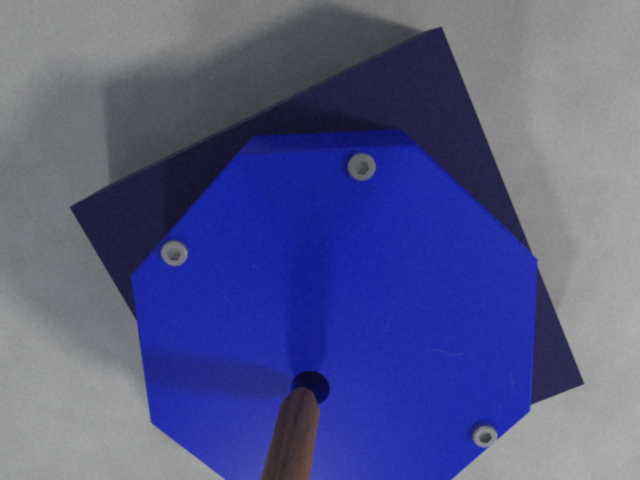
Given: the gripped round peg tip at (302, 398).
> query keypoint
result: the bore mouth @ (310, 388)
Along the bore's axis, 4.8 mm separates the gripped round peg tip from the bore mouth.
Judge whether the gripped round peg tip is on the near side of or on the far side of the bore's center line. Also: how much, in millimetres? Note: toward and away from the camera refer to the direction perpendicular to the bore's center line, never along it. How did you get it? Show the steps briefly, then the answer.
Tip at (302, 398), bore at (310, 388)
Gap along the axis ≈ 4.8 mm
Pushed straight in, it lands at (303, 388)
Its miss has a component of 0.7 px to the far side
Scale that way ≈ 3.56 px/mm
Offset = 0.7 / 3.56 = 0.2 mm
So: Far side, 0.2 mm
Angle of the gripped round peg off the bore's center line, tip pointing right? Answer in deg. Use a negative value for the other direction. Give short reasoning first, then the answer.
Tip at (302, 398)
20 mm back along its center line: (291, 449)
If it were straight, that would be at (298, 446)
The difference has a component of 6.2 px left
At about 4.66 px/mm, that's 6.2 / 4.66 = 1.3 mm
Its back end leans asin(1.3 / 20) = 4° that way, so its tip points right
So: 4
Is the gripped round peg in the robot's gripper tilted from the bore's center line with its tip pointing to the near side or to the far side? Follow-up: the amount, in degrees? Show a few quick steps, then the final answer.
If it were straight, the gripped round peg would be seen about 30° from end-on
It's seen about 33° from end-on
Its back end leans 33 - 30 = 3° to the far side, so its tip points to the near side
So: Near side, 3 degrees
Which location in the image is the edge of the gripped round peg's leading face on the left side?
(290, 397)
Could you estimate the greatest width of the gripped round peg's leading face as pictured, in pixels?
25 px
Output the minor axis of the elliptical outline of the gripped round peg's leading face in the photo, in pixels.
22 px
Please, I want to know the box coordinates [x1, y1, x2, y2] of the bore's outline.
[290, 370, 329, 405]
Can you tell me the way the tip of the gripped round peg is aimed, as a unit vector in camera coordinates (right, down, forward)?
[0.09, -0.31, 0.95]
